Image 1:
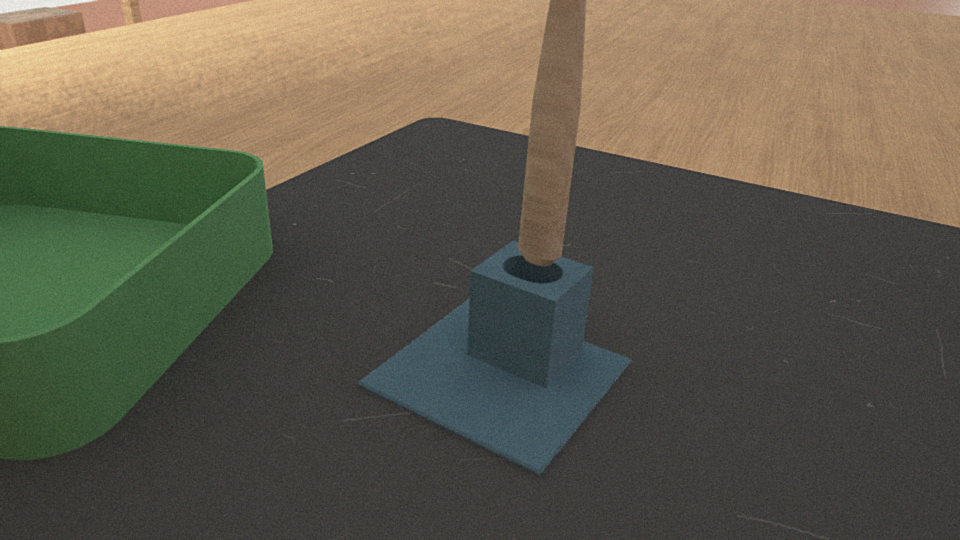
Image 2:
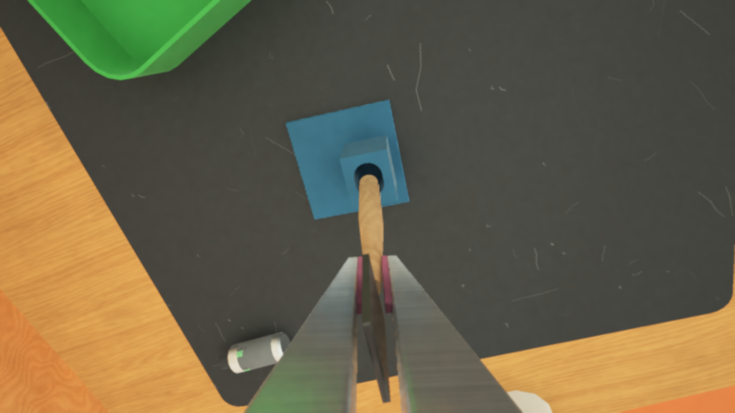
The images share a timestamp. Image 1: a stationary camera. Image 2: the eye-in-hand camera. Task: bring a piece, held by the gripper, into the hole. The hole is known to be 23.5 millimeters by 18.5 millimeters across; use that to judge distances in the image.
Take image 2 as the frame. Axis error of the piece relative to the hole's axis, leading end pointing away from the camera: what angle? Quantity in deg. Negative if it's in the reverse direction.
1
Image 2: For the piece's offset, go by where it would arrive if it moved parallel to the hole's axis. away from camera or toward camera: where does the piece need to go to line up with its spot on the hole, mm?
toward camera, 1.9 mm
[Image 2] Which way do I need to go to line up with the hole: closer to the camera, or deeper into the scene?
Closer to the camera.
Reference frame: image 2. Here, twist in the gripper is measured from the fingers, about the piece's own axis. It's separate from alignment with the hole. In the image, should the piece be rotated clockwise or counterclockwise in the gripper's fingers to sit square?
clockwise
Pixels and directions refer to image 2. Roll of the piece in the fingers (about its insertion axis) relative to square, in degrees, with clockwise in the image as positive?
-9°
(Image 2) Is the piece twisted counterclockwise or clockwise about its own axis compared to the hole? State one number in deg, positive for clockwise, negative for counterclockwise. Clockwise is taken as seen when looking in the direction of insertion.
1
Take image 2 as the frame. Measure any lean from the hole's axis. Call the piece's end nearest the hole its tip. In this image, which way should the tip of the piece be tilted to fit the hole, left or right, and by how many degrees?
Right, 3 degrees
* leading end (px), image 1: (538, 260)
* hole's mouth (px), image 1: (532, 268)
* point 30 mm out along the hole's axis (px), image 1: (539, 195)
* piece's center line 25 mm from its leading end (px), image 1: (545, 197)
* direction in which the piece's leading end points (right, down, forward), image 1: [-0.07, 0.89, 0.45]
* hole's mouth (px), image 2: (369, 180)
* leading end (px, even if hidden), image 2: (369, 185)
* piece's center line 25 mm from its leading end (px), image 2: (370, 199)
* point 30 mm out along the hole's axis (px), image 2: (367, 197)
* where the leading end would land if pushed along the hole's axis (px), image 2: (369, 183)
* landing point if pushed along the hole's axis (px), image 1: (537, 270)
